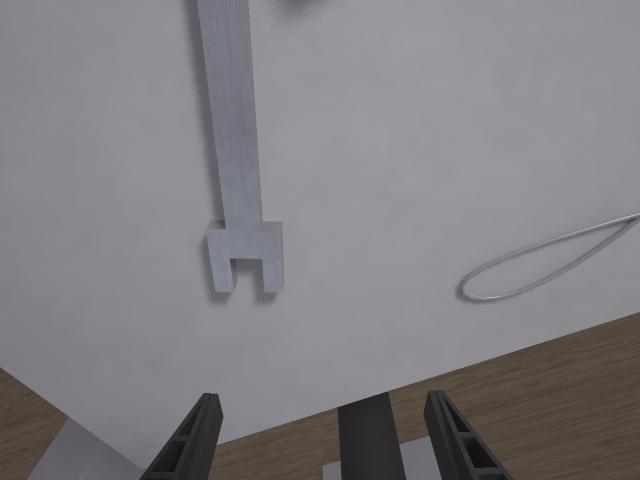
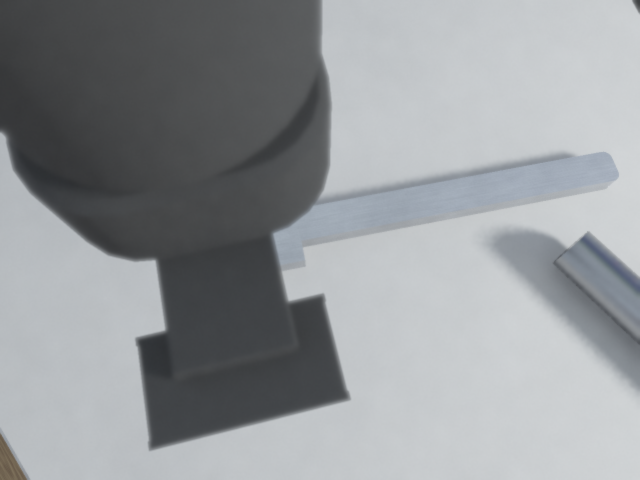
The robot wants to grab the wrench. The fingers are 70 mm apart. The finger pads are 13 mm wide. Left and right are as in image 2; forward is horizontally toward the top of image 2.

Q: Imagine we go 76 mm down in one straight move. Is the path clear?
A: Yes.
